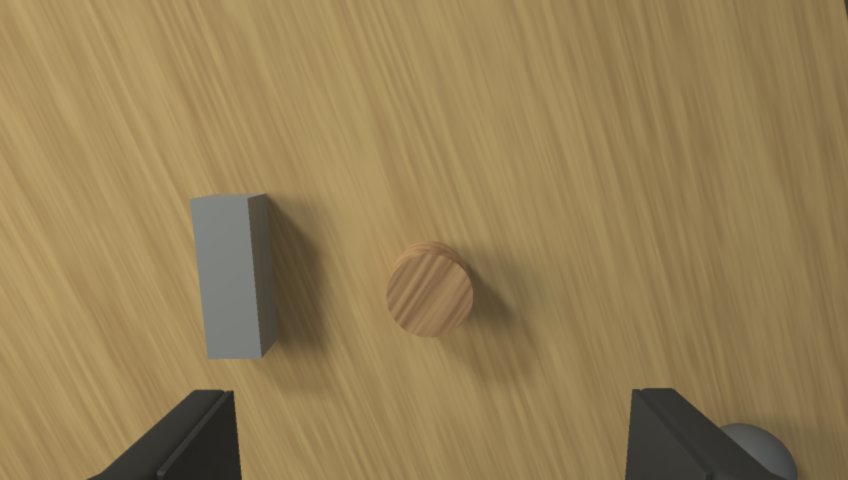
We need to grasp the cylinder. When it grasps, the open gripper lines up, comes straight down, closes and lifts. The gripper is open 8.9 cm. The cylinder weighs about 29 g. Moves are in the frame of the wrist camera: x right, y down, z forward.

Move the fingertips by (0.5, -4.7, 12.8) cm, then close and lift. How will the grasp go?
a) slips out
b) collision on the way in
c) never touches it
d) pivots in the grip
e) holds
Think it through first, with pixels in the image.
Open fingertips: (350, 236) and (526, 235)
Their height above the table: 2.1 cm
Way in: clear.
The fingers overlap it by 1.4 cm from their tips.
They meet a corner or a slope.
That's too steep for friction to hold.
Answer: a
